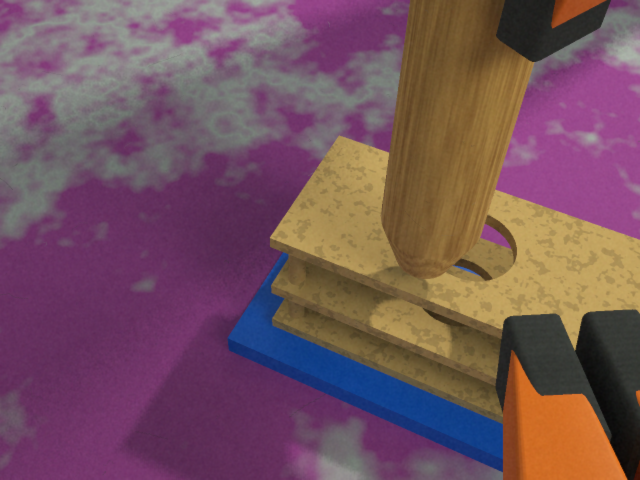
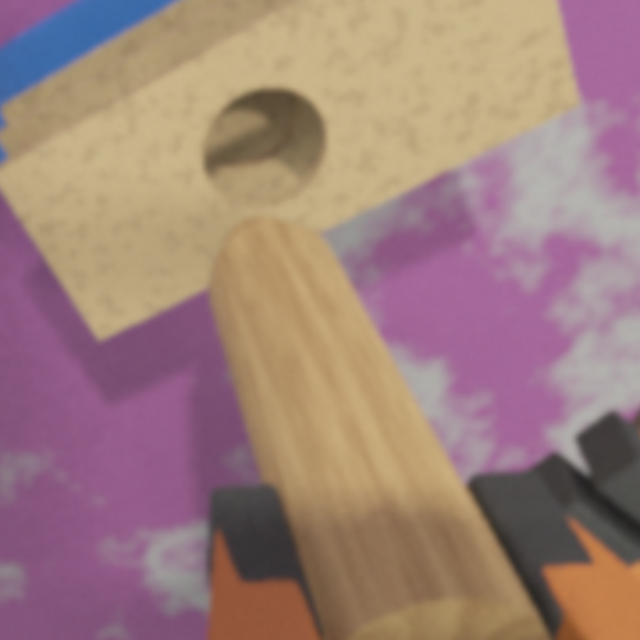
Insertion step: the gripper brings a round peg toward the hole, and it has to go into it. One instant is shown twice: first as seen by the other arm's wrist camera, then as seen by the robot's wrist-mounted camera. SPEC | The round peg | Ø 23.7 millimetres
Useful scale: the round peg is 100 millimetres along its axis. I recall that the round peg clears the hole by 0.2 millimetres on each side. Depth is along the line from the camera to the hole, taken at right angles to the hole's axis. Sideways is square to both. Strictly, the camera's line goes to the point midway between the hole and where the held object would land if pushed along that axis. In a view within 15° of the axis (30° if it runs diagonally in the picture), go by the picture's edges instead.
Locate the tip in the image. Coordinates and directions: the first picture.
x=423, y=256

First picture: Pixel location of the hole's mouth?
x=471, y=244

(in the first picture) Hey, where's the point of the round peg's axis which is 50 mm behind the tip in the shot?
x=458, y=99

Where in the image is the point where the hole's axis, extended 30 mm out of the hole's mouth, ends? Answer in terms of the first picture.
x=496, y=163

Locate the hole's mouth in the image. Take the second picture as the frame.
x=264, y=149

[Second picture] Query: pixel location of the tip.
x=257, y=246

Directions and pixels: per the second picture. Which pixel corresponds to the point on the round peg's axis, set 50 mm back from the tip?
x=319, y=395

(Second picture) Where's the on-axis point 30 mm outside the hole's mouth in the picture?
x=301, y=214

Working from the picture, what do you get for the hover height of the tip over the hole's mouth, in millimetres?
6.5 mm

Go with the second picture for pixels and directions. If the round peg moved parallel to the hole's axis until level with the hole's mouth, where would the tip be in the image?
x=251, y=232

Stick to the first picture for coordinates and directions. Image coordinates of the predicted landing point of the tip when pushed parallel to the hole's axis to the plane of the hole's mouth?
x=419, y=272

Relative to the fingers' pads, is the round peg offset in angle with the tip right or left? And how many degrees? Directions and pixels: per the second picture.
0°

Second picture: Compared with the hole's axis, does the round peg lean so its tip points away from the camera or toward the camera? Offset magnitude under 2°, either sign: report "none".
none

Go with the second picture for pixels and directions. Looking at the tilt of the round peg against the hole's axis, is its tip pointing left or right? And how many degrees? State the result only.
Right, 1°

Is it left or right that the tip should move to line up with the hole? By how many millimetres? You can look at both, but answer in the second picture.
Right, 9.2 mm

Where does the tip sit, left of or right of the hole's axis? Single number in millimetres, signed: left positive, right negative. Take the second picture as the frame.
9.2

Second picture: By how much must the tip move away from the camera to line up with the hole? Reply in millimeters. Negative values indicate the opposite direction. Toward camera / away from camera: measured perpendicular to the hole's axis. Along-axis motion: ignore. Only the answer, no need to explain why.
-14.7

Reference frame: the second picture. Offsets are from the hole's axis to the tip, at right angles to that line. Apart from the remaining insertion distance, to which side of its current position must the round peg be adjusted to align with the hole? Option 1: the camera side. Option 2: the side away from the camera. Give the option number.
1

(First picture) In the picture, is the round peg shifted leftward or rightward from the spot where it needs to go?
It's shifted leftward.
